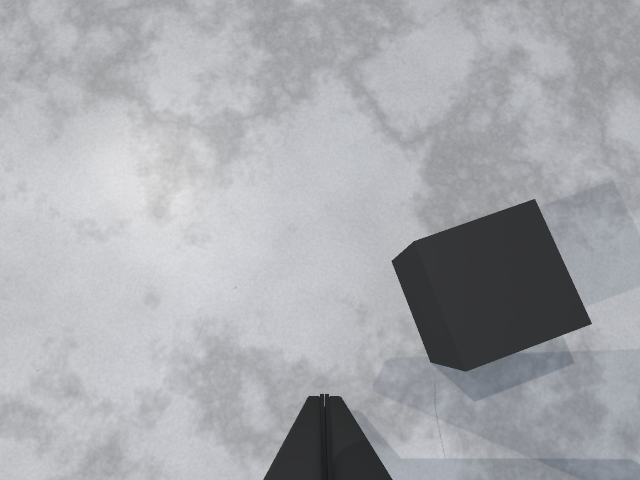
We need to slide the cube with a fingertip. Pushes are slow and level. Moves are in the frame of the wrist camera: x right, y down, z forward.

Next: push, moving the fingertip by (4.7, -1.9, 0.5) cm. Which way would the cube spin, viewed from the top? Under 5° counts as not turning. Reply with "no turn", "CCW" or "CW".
CCW
